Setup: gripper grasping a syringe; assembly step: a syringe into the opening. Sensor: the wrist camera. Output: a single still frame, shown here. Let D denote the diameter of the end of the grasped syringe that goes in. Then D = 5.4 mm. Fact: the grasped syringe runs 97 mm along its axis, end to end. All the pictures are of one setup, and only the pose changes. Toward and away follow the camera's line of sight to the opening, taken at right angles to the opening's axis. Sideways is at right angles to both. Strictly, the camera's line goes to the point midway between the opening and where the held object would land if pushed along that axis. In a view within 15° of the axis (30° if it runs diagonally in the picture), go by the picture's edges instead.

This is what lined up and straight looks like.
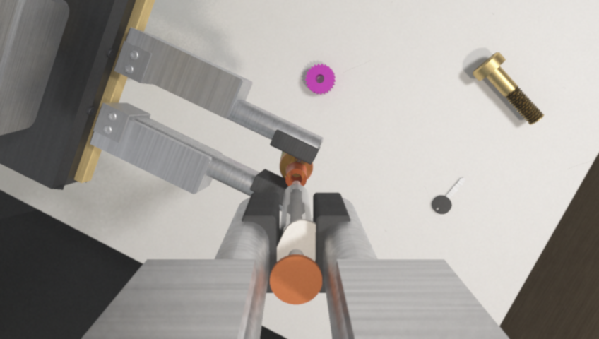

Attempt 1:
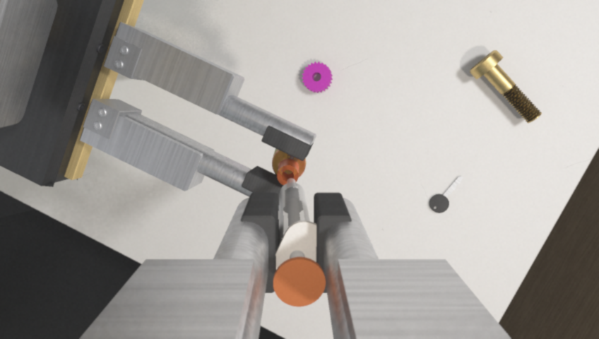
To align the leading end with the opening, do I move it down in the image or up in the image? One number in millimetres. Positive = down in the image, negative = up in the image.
-1

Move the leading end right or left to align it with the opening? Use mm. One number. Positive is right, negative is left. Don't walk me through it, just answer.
-2

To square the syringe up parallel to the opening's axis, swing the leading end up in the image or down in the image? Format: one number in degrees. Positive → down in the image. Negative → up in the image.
1.2
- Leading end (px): (291, 182)

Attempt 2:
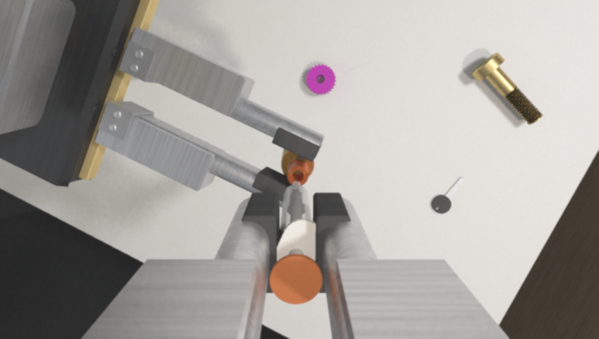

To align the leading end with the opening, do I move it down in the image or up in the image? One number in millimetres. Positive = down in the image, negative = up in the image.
-1

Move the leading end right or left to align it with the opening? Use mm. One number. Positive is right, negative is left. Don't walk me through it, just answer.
1

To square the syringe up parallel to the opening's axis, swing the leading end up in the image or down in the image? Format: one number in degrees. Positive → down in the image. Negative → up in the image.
0.0
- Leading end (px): (296, 185)

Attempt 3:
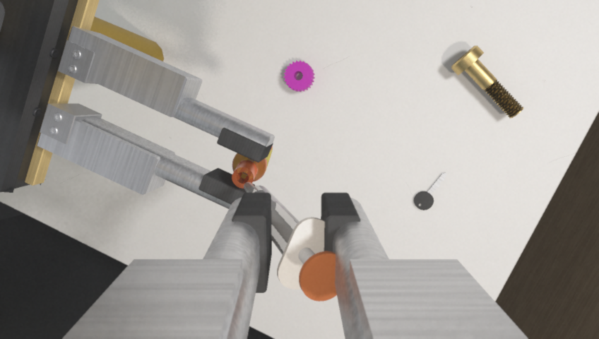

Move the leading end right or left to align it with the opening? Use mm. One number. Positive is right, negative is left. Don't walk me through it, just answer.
-4

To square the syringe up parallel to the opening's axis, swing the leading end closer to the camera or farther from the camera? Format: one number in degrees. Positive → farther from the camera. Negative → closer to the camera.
-8.7
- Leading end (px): (248, 186)

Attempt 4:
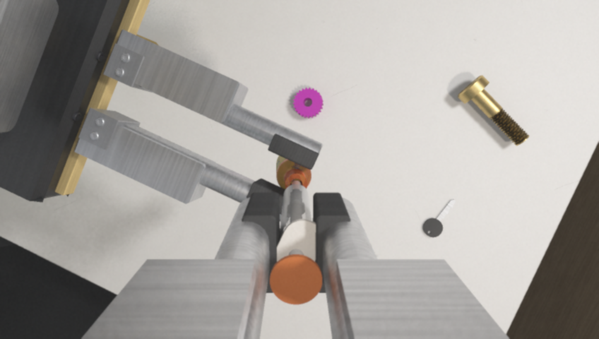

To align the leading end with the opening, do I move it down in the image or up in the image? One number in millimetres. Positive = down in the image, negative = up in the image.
0

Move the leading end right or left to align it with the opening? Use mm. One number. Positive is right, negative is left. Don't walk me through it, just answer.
0

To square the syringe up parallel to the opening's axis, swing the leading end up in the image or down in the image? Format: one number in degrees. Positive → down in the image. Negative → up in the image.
5.1
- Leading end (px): (296, 184)

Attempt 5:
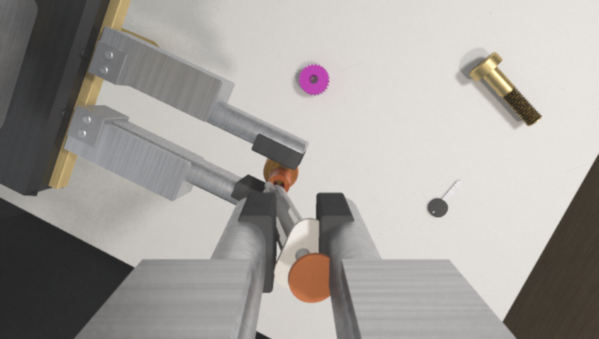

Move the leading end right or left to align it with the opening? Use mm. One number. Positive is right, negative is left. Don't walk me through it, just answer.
5

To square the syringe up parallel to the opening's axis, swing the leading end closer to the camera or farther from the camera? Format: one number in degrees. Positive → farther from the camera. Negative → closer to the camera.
-2.5
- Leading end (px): (268, 185)

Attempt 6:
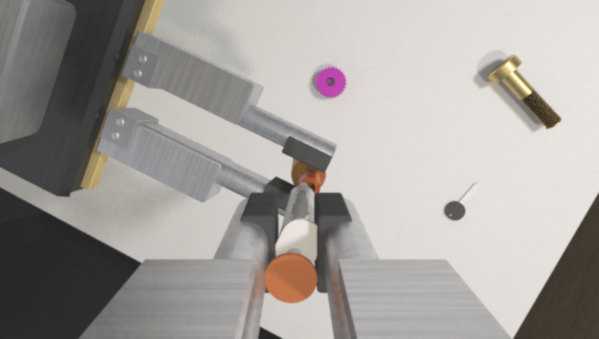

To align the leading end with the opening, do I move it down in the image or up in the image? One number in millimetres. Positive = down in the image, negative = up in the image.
1

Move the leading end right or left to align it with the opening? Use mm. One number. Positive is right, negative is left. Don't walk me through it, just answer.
3

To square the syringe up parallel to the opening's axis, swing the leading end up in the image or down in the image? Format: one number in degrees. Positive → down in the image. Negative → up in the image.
-0.4
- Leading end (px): (303, 186)
